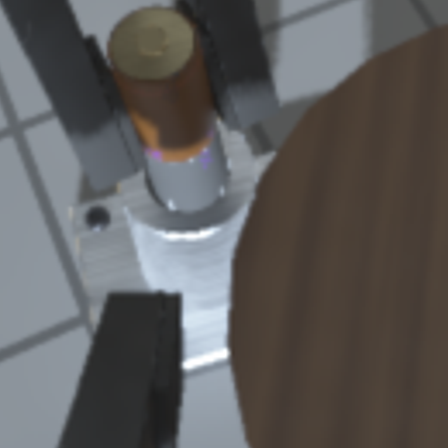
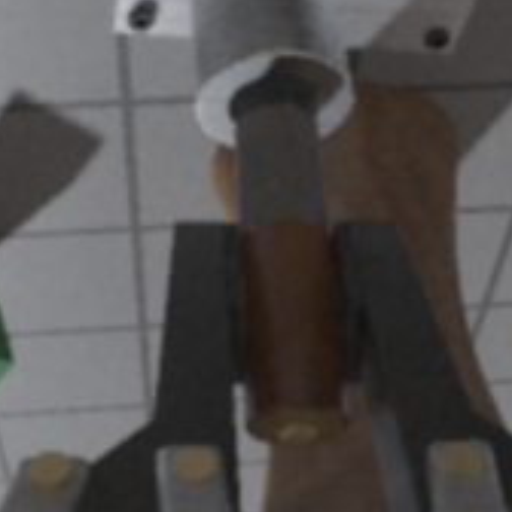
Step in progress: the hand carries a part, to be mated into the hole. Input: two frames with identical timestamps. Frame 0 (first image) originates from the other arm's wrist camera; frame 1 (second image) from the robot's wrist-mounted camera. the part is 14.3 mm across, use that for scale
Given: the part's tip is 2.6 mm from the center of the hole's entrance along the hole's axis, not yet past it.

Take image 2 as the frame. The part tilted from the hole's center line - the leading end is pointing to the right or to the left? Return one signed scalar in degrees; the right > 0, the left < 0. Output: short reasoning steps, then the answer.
Leading end at (275, 127)
50 mm back along its center line: (297, 428)
If it were straight, that would be at (315, 422)
The difference has a component of 19.3 px to the left
At about 7.41 px/mm, that's 19.3 / 7.41 = 2.6 mm
Its tail end leans asin(2.6 / 50) = 3° that way, so its leading end points to the right
=> 3
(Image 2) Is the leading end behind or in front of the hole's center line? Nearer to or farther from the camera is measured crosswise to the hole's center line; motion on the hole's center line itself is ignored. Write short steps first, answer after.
Image 2: leading end at (275, 127), hole at (275, 105)
Image 1: leading end at (191, 177), hole at (187, 173)
Let g be the gap along the axis, d the offset away from image 2's camera, and s the offset to the right in image 2
s ≈ -0.4 mm
In image 2 it looks 3.6 mm out along the axis: 0.78 g + 0.63 d = 3.6
In image 1 it looks -1.0 mm out along the axis: 0.47 g - 0.83 d + 0.3 s = -1.0
Solving: g = 2.6 mm, d = 2.5 mm
=> behind
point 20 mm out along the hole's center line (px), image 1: (177, 120)
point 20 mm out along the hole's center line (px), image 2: (289, 205)
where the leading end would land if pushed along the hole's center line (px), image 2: (274, 115)
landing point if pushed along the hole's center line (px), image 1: (192, 184)
